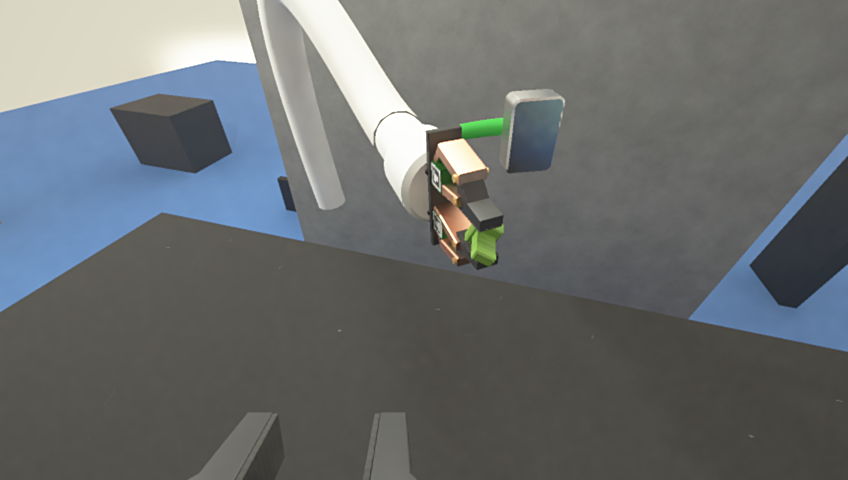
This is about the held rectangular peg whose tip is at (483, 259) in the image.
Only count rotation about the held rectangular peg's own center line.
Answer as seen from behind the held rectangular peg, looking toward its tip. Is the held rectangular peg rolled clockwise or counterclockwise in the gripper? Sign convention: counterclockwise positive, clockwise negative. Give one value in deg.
+27
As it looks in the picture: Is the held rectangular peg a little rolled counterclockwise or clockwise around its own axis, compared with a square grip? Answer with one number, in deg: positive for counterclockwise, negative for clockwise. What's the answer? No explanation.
-27
